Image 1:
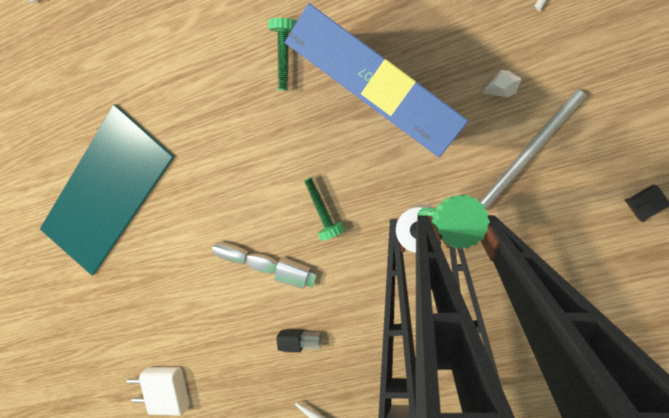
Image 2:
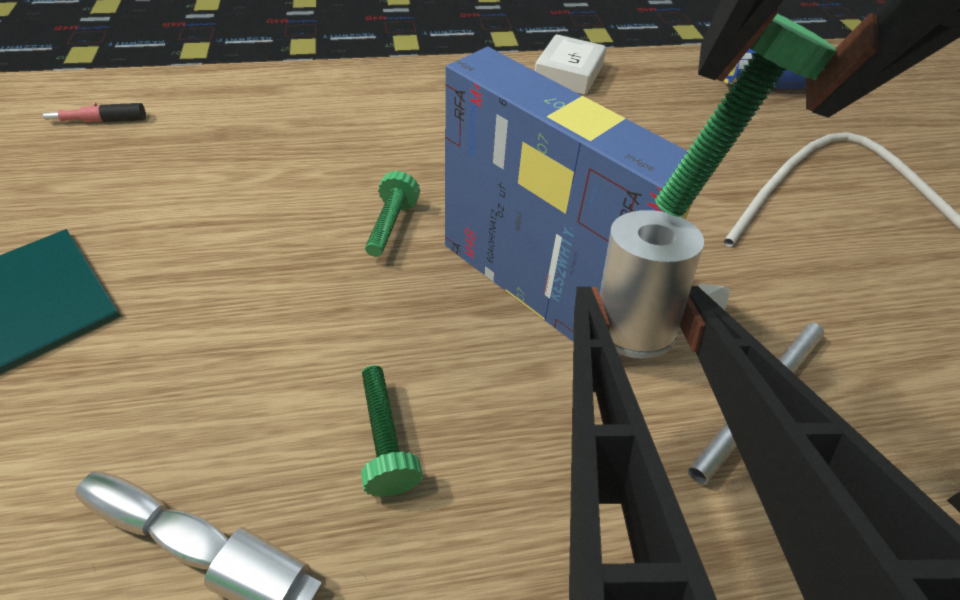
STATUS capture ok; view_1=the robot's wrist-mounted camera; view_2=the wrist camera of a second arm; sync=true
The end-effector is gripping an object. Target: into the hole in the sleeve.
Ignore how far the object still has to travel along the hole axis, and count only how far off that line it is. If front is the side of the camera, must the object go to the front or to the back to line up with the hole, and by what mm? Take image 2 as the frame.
To the front, 7.5 mm.
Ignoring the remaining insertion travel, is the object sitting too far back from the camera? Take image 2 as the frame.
Yes.
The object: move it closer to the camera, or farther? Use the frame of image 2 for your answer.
Closer
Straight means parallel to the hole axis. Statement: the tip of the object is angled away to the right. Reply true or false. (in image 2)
false
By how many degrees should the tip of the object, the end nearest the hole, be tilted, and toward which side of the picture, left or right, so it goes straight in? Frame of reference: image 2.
20° to the right
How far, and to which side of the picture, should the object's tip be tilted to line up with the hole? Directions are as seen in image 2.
20° to the right
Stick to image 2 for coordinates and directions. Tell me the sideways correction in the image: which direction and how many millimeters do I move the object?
Left, 1.3 mm
